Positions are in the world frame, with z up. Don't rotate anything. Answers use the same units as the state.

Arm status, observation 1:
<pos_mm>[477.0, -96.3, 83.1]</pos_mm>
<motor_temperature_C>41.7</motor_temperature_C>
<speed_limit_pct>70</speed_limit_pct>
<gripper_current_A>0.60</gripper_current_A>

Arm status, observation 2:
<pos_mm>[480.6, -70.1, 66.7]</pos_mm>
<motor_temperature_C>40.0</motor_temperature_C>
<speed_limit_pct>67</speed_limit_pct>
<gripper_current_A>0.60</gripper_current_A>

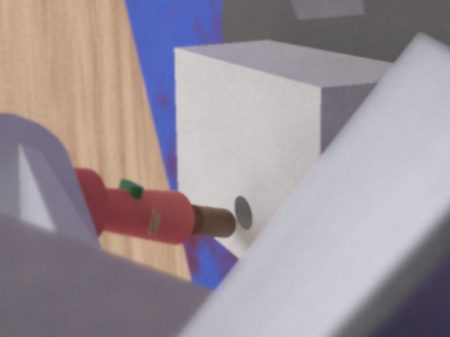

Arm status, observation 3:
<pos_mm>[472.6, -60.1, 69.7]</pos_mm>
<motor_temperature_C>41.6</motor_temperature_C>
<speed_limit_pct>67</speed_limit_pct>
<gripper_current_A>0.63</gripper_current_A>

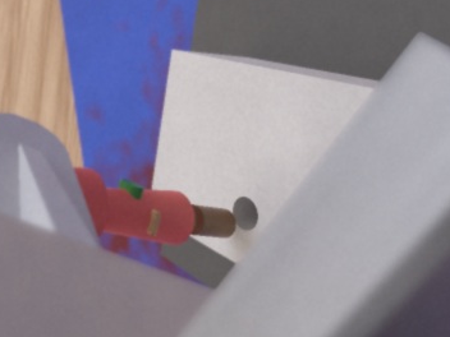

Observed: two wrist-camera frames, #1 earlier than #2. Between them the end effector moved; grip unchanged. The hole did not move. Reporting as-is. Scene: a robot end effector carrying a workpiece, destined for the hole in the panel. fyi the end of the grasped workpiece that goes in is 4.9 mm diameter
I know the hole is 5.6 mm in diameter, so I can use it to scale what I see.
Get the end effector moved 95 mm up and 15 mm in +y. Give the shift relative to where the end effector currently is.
[0.0, 15.0, 95.0]

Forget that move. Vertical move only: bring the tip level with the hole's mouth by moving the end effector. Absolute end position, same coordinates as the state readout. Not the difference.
[472.6, -60.1, 67.3]

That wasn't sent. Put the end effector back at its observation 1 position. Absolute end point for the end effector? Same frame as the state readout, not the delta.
[477.0, -96.3, 83.1]
